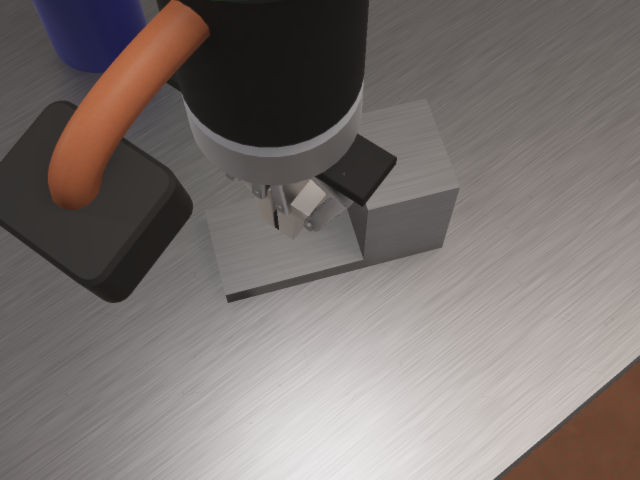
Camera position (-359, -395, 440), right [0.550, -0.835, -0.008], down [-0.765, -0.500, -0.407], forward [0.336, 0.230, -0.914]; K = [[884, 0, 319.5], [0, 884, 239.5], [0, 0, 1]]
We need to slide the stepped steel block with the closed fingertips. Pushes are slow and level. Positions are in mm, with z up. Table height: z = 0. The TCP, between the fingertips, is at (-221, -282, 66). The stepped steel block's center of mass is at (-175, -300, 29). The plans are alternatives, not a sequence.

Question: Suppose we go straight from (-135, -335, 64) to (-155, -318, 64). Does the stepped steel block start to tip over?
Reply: No

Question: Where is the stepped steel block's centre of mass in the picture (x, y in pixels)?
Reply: (368, 198)

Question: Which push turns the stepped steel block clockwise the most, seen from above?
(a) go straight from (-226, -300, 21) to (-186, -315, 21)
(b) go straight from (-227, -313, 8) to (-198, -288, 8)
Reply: (b)
